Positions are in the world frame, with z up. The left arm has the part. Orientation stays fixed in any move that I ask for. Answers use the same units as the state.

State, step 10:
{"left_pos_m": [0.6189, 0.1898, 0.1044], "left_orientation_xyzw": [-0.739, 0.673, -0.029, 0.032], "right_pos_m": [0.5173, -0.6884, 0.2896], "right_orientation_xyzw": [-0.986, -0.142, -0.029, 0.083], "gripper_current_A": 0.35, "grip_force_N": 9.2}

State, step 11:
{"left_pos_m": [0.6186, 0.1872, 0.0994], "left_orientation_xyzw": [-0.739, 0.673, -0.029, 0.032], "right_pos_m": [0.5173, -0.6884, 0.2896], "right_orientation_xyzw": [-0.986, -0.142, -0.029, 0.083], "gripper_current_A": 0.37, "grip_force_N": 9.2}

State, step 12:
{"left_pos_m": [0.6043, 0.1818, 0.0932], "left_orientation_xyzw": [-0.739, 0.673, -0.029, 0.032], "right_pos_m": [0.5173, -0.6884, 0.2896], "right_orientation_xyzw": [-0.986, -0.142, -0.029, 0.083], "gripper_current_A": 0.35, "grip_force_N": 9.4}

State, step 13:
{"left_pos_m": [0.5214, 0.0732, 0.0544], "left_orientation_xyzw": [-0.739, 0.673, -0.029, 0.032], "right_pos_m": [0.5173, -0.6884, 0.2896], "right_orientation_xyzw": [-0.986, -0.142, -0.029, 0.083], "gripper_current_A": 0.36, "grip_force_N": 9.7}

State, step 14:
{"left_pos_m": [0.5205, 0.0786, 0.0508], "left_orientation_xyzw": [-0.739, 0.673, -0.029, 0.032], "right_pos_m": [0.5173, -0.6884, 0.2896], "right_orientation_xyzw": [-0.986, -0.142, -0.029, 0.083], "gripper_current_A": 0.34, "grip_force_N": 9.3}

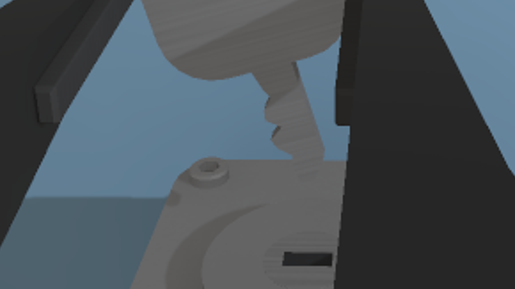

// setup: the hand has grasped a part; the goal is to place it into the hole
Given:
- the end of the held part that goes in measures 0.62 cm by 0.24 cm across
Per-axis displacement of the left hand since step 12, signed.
[-0.0838, -0.1032, -0.0424]
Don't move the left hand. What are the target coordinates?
[0.5205, 0.0786, 0.0508]
